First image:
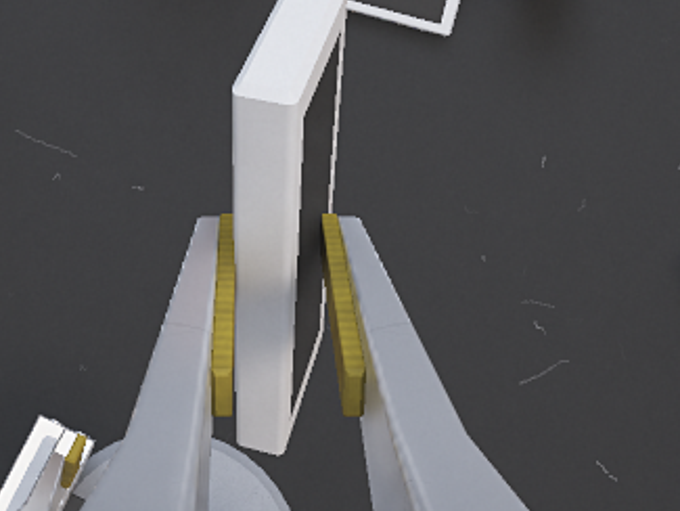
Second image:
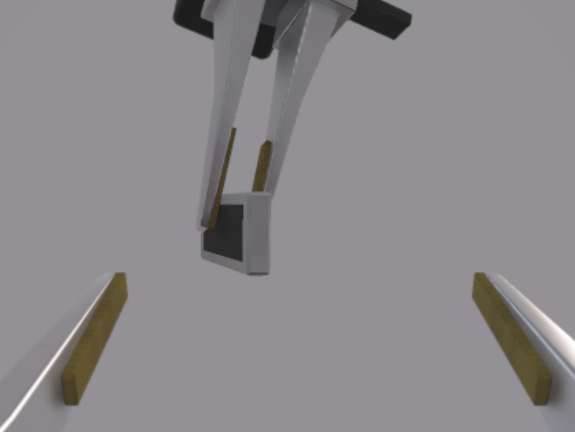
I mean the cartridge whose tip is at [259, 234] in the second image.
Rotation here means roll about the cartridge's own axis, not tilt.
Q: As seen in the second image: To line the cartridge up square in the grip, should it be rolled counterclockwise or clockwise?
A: Clockwise
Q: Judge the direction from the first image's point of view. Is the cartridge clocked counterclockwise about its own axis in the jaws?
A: No
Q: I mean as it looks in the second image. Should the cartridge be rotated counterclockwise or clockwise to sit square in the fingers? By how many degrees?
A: 17 degrees clockwise
